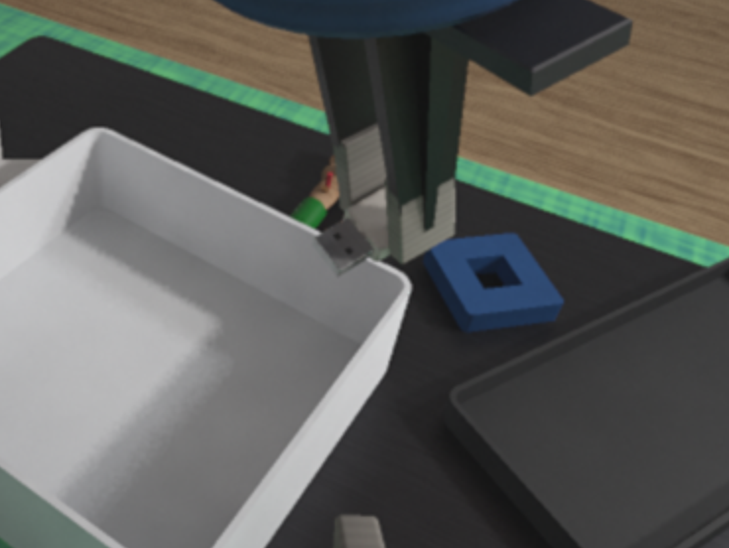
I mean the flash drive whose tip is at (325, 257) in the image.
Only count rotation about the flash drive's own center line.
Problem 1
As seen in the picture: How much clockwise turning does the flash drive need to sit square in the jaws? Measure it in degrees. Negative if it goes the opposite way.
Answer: -21

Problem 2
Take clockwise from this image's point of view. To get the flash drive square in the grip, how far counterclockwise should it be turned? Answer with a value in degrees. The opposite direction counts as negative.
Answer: +21
